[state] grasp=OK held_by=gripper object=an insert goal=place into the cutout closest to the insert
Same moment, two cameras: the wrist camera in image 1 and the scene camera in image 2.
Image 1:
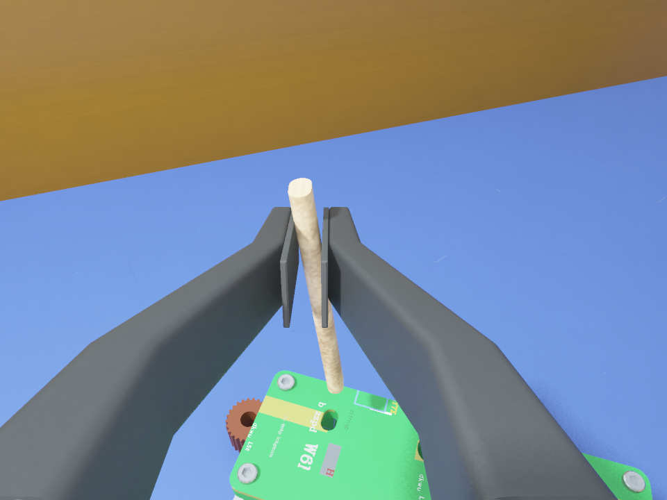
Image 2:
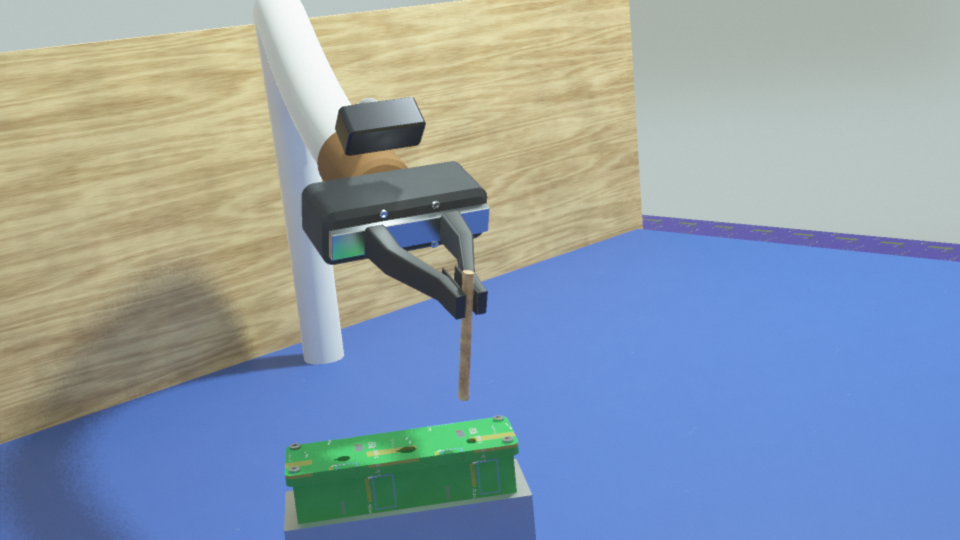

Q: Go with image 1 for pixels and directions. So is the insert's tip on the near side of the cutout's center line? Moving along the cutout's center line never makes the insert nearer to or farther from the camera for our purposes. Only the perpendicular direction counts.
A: yes

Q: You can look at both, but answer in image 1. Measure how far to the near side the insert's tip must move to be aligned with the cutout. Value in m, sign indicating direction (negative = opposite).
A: -0.0006

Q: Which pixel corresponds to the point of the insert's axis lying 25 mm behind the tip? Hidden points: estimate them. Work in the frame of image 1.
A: (326, 332)

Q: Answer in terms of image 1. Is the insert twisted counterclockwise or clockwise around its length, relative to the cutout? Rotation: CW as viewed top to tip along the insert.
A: counterclockwise

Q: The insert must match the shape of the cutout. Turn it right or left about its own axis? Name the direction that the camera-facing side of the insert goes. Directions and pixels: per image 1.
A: left

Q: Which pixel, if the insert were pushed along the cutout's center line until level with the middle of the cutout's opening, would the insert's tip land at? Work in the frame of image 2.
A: (467, 441)

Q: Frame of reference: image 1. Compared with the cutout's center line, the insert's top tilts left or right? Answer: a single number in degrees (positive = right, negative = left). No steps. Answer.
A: -6

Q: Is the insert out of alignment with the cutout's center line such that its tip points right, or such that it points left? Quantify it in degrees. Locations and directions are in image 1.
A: right, 6°

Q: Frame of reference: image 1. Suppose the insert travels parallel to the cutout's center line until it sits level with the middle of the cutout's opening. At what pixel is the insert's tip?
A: (335, 421)

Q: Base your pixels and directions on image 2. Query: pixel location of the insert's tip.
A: (463, 398)

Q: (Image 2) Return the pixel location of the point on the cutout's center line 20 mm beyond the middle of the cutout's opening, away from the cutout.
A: (468, 407)

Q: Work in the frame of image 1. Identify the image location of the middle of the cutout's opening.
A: (329, 419)

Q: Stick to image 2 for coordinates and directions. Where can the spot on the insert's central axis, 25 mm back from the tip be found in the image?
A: (465, 356)

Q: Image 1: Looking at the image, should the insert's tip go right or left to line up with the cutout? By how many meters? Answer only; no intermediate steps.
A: left, 0.0019 m

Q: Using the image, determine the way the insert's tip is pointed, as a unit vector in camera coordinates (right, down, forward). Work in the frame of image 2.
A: [-0.04, 0.97, 0.25]

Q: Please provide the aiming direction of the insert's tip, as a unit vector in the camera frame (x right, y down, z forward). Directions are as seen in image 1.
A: [0.11, 0.76, 0.64]

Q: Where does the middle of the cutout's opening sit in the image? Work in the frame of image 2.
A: (471, 440)

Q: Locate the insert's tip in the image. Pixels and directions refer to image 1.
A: (335, 383)

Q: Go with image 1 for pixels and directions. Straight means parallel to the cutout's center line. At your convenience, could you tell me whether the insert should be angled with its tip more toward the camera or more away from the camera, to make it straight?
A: Away

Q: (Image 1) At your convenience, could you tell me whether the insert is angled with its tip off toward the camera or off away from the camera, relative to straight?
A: Toward

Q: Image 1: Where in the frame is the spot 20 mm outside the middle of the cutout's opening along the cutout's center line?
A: (329, 390)

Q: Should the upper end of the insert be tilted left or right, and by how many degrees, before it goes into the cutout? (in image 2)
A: Left, 8 degrees
